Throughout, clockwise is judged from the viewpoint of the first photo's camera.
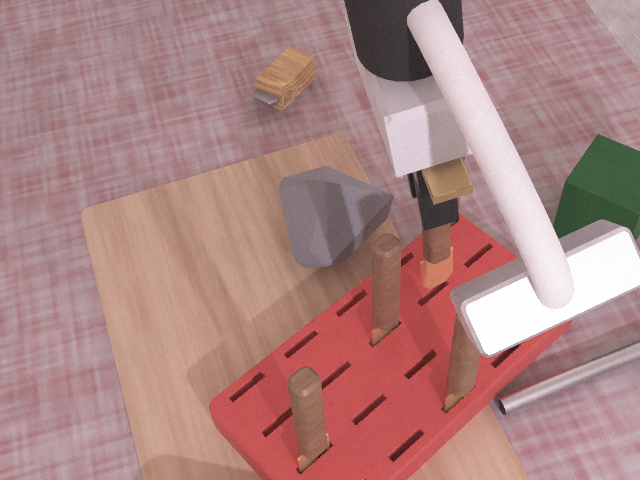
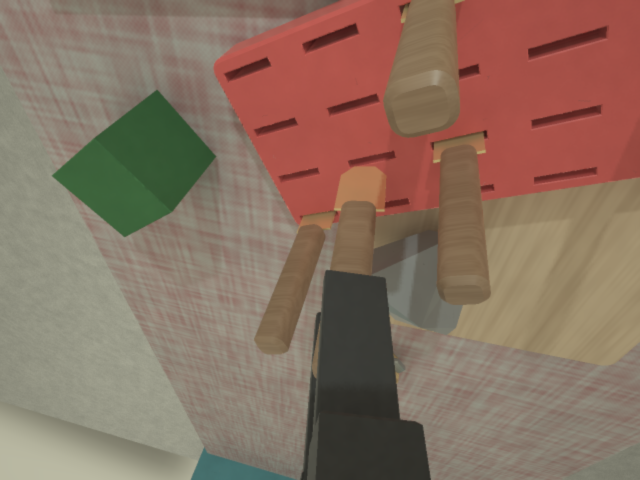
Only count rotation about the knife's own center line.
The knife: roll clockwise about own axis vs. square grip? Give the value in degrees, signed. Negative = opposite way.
-13

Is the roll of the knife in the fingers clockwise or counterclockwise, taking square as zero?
Counterclockwise
